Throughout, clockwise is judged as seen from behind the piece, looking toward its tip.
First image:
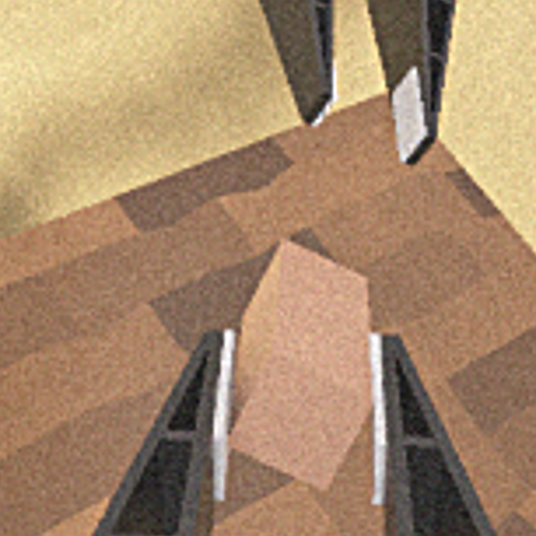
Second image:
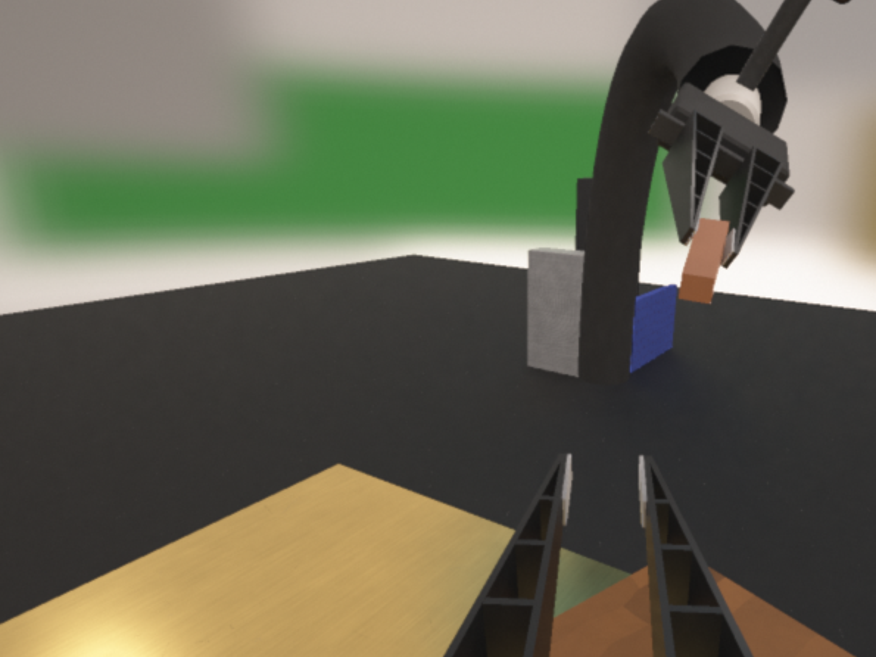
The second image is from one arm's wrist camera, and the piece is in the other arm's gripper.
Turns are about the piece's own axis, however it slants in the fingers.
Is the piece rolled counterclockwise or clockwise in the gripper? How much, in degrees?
Clockwise, 26°
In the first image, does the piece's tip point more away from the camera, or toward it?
Away
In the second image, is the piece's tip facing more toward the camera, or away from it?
Toward
